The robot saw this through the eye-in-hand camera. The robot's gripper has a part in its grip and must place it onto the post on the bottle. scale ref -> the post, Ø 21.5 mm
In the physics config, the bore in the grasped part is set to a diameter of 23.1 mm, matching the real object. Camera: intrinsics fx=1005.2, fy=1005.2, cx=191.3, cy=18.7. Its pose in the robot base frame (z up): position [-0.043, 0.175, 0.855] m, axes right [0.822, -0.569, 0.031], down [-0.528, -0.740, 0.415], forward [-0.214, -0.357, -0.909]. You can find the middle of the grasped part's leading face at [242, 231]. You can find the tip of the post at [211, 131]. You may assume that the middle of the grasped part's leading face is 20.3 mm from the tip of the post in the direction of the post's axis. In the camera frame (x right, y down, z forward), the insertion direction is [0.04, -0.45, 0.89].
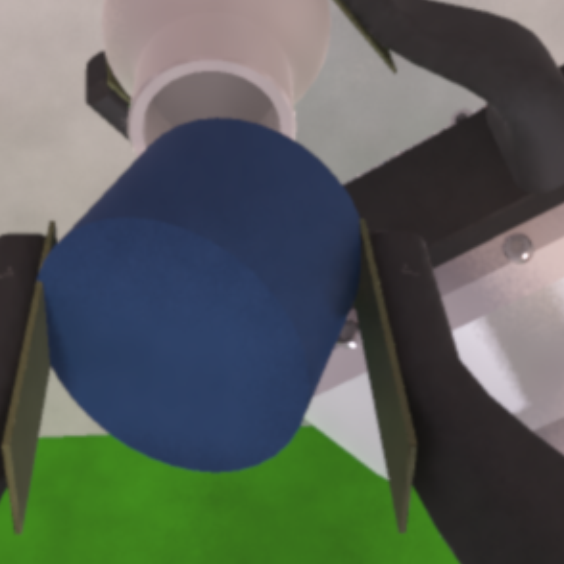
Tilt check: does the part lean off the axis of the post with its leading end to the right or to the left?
Right

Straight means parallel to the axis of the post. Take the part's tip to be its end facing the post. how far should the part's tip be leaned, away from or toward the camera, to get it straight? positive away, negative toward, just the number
-5°

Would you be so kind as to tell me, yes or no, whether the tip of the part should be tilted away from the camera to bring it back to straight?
No

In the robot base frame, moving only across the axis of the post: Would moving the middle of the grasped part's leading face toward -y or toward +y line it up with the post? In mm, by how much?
+y, 1.7 mm
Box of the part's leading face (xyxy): [129, 116, 366, 337]

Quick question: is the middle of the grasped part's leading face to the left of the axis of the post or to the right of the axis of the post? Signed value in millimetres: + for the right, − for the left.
3.8

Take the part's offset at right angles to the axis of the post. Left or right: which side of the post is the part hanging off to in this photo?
right

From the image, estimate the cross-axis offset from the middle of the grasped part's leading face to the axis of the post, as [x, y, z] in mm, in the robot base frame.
[-3.4, 1.7, -0.3]

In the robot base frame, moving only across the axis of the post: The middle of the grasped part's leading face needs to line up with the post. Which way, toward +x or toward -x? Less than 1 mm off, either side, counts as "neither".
-x
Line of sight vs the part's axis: 39°

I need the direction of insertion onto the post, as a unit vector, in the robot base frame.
[0.08, -0.01, -1.00]
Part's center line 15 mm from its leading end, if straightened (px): [243, 331]
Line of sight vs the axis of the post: 33°
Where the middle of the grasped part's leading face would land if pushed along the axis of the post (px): [241, 128]

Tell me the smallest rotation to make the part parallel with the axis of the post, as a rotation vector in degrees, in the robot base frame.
[15, 15, 1]
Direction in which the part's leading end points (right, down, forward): [0.39, -0.35, 0.85]

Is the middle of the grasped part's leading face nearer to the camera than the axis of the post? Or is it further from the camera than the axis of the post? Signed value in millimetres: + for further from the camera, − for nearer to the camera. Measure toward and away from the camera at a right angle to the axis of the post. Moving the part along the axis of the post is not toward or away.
-0.5
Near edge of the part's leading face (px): [248, 119]
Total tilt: 21°
